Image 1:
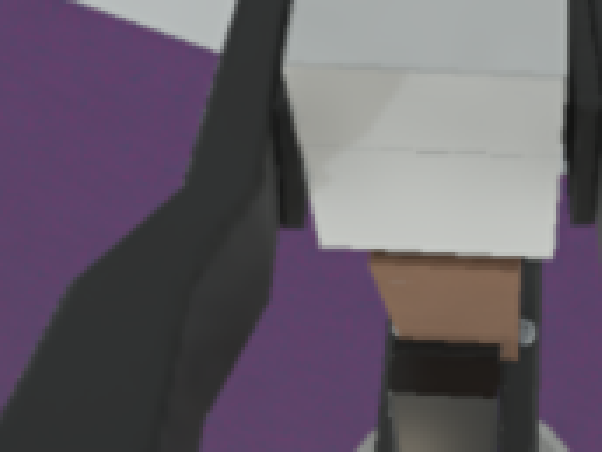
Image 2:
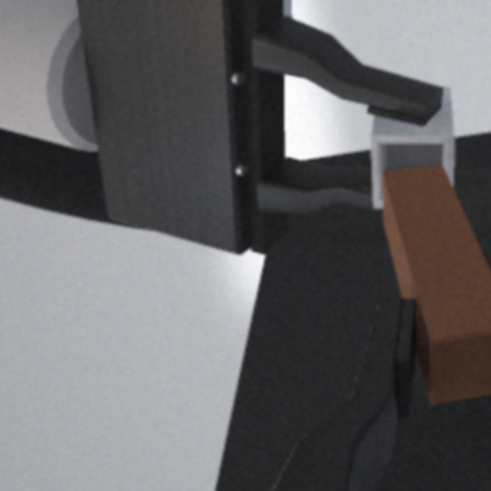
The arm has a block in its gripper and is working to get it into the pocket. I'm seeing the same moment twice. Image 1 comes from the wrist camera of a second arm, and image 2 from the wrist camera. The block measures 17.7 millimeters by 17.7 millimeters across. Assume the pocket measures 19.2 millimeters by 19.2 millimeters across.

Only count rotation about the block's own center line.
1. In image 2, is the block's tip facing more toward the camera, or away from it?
Away

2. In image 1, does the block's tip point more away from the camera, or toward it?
Toward
